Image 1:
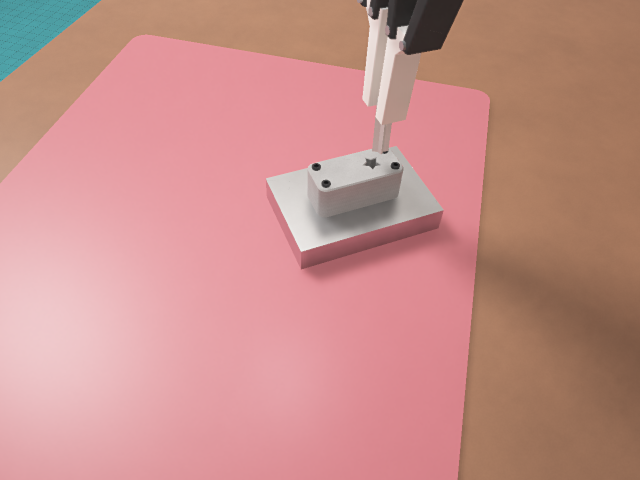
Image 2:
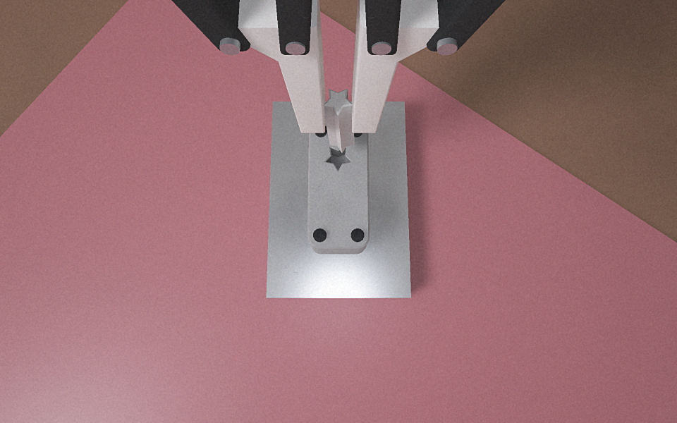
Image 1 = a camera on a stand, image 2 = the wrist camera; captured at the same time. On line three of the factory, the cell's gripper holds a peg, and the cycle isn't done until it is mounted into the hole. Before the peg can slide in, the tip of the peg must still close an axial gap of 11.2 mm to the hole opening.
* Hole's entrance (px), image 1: (371, 162)
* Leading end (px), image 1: (379, 149)
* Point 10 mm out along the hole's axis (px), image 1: (373, 150)
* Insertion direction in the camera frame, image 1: [-0.03, 0.64, 0.76]
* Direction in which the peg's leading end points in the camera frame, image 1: [-0.01, 0.67, 0.74]
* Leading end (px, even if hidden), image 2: (342, 141)
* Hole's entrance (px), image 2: (338, 157)
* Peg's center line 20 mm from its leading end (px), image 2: (340, 122)
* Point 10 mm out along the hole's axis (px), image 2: (338, 149)
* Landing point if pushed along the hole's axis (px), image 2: (341, 150)
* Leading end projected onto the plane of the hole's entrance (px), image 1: (377, 163)

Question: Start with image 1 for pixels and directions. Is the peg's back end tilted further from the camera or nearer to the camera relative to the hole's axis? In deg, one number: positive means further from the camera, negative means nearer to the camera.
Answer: 2

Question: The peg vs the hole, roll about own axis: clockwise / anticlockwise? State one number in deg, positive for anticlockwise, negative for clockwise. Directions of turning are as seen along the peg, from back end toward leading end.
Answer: 0

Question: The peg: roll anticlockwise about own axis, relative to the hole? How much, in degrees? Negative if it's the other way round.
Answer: 0
